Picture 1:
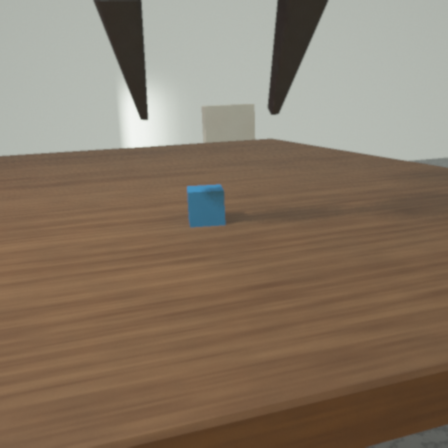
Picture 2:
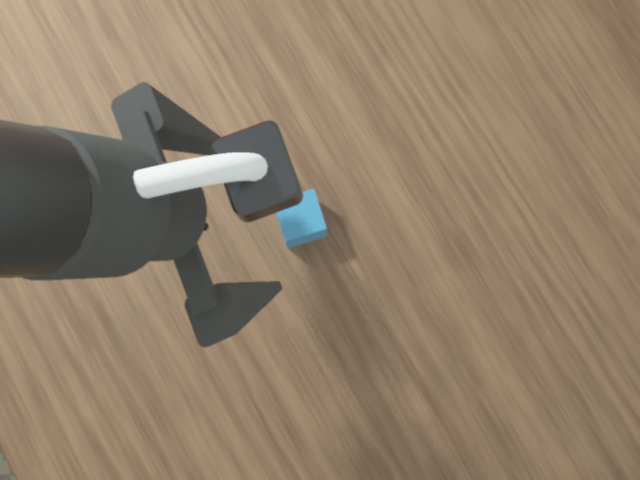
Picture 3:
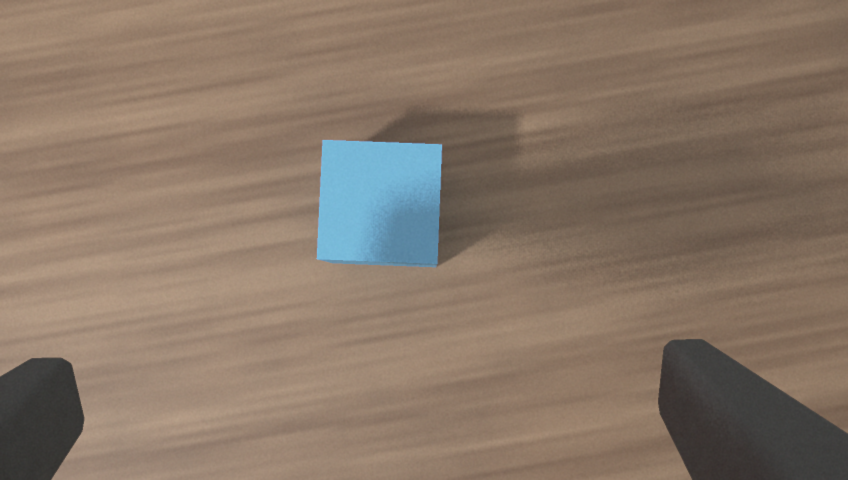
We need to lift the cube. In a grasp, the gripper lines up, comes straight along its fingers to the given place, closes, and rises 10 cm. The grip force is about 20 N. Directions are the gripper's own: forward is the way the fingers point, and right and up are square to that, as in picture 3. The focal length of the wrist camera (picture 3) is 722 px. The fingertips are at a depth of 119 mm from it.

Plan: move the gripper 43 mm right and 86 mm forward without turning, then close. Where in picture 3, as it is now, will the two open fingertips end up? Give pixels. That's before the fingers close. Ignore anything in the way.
[371, 213] and [719, 203]

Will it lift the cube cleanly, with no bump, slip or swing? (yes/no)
no

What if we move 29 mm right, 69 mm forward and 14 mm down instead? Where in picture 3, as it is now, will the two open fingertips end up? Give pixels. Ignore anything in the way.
[316, 286] and [684, 276]

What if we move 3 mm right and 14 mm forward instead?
[128, 349] and [653, 333]
